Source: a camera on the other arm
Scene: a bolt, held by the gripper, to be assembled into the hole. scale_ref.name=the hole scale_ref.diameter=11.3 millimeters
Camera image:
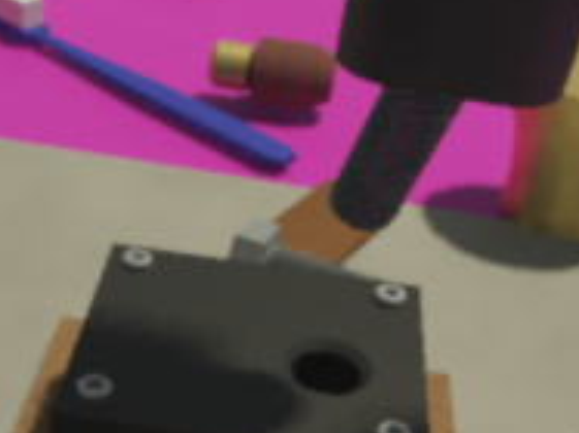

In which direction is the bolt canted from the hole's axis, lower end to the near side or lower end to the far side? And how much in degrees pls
far side, 15°
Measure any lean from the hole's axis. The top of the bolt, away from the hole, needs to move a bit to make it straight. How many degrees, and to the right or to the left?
12° to the left
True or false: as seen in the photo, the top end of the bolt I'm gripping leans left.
False
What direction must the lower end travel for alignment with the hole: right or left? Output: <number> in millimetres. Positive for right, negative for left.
0.3
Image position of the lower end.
(360, 206)
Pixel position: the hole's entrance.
(327, 365)
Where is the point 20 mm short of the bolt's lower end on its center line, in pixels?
(420, 99)
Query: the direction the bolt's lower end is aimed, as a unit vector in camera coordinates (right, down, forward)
[-0.18, 0.52, 0.84]
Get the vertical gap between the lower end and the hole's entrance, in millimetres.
28.7 mm
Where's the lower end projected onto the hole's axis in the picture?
(362, 207)
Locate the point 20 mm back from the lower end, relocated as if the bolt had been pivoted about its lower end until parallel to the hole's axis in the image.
(391, 68)
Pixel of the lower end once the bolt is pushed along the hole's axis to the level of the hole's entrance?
(325, 364)
